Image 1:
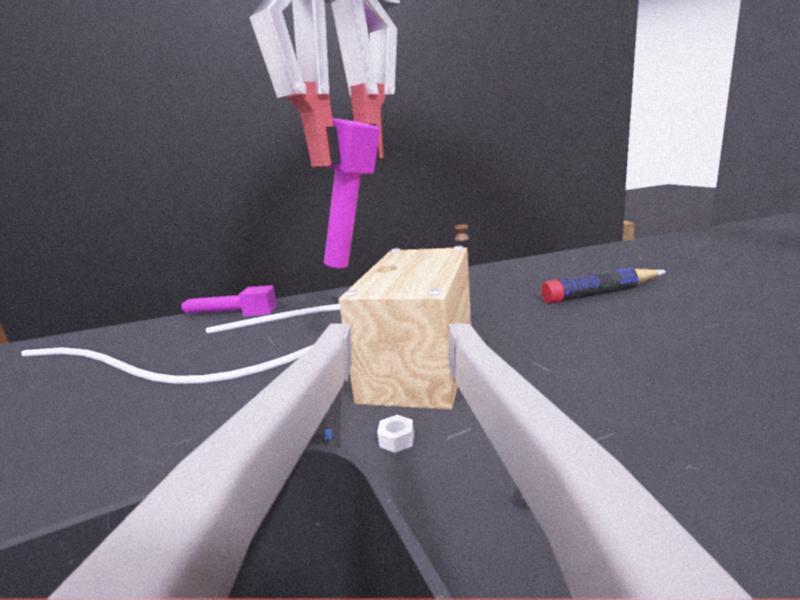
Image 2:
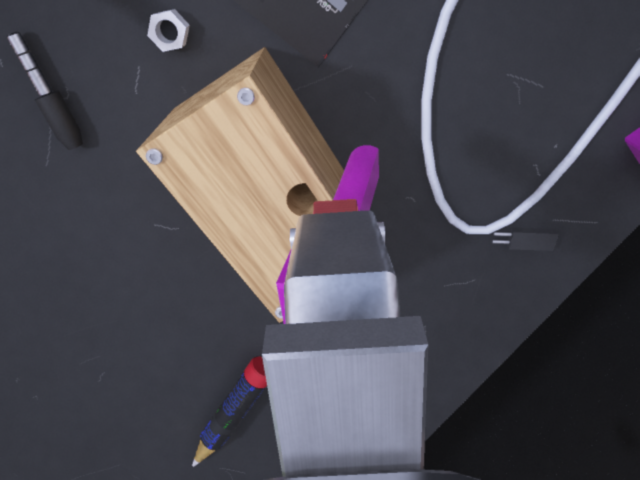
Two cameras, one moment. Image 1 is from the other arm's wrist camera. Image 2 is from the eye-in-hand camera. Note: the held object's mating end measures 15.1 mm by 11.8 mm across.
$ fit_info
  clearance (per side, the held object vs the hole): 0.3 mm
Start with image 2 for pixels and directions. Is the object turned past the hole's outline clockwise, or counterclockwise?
clockwise
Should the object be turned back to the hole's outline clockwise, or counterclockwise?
counterclockwise
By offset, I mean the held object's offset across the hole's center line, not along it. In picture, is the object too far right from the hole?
Yes
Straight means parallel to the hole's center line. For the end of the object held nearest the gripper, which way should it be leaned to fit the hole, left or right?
right
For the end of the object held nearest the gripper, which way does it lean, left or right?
left
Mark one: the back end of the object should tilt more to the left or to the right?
right
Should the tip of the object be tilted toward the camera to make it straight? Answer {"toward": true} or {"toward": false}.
{"toward": false}
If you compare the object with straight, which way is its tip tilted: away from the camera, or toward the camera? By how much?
Toward the camera, 8 degrees
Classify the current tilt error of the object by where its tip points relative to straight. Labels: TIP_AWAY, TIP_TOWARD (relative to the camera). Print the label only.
TIP_TOWARD
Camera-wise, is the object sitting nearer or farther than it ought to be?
nearer
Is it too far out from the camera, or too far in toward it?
Too far in toward the camera, 17.0 mm.
